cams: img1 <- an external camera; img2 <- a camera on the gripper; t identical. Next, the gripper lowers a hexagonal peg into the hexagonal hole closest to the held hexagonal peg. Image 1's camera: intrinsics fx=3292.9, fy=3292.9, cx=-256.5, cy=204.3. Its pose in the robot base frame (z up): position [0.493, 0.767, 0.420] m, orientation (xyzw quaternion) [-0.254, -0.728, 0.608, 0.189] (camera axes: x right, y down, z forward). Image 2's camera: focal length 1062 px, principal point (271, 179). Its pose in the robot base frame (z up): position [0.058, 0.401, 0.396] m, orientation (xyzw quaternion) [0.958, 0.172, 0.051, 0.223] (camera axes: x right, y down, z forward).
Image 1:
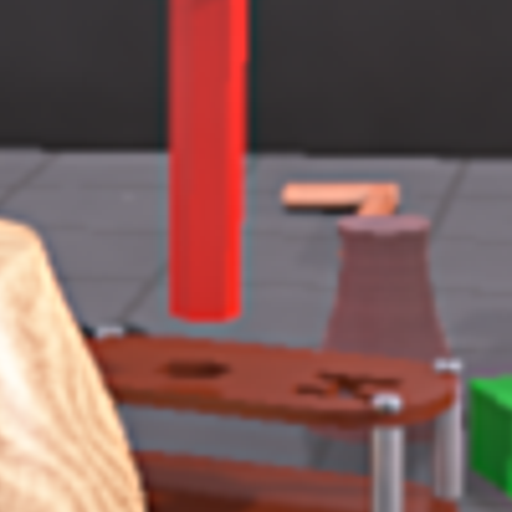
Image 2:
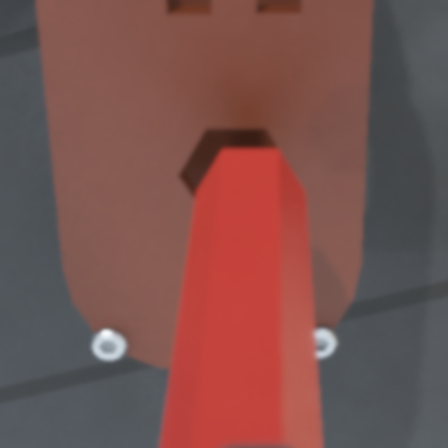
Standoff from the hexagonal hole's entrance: 11.0 mm
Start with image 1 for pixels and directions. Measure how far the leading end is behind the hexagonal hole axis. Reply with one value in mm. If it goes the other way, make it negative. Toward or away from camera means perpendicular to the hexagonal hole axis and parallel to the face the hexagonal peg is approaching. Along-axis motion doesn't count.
-3.0
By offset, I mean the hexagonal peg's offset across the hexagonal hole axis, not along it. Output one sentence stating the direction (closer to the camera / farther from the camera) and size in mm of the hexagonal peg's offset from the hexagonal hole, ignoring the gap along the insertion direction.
The hexagonal peg is 3.0 mm closer to the camera.
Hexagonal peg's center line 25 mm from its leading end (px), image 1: (206, 179)
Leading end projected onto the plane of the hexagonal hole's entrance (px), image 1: (204, 373)
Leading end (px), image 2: (250, 192)
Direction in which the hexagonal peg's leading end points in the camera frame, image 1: [0.01, 0.98, 0.18]
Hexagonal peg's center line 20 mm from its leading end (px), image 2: (247, 278)
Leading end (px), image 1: (204, 315)
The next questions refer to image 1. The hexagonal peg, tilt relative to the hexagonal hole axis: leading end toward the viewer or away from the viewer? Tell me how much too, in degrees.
1° toward
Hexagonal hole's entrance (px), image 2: (236, 175)
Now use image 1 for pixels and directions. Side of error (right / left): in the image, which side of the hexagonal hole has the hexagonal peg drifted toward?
Right
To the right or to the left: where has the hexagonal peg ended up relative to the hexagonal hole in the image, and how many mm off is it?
To the right, 2.1 mm
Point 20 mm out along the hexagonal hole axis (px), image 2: (235, 253)
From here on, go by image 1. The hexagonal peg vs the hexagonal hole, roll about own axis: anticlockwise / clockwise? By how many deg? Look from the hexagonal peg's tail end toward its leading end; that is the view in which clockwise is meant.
0°
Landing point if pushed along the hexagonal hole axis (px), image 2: (250, 153)
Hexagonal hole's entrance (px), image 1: (193, 369)
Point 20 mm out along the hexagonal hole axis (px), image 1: (192, 263)
